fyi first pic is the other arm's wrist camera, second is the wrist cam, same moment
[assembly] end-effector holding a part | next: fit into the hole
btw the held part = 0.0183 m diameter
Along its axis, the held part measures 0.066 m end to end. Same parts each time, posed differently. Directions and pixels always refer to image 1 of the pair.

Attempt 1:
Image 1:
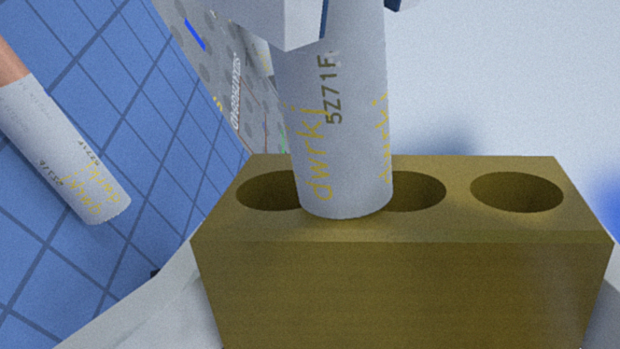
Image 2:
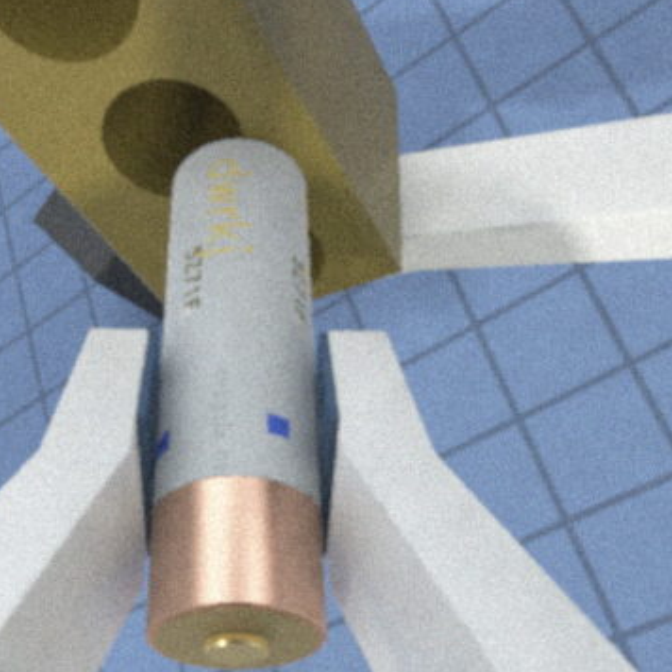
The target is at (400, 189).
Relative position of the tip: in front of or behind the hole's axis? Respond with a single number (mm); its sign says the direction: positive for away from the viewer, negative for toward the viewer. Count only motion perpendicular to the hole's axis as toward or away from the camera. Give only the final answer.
-3.2
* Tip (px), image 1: (346, 195)

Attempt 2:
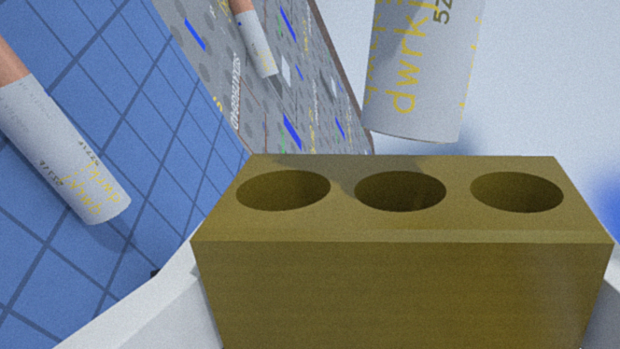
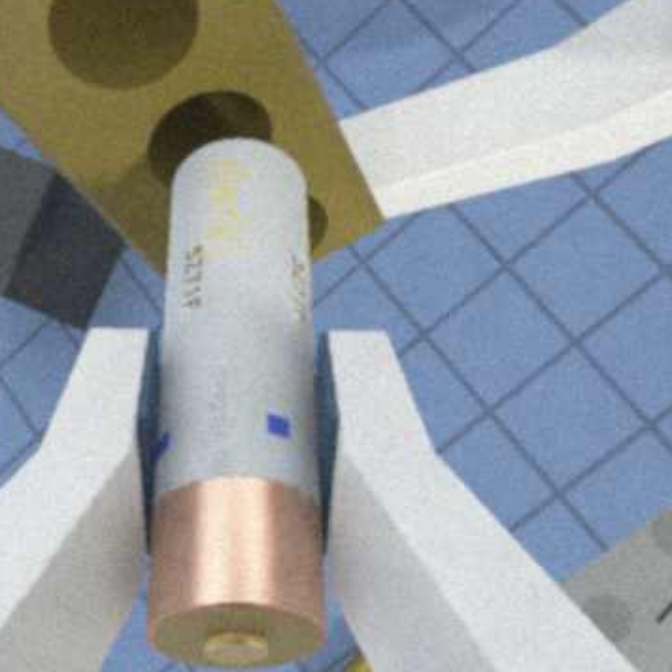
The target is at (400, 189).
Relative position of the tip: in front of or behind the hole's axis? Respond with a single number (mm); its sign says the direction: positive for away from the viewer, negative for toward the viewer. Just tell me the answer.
-1.8
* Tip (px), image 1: (408, 134)
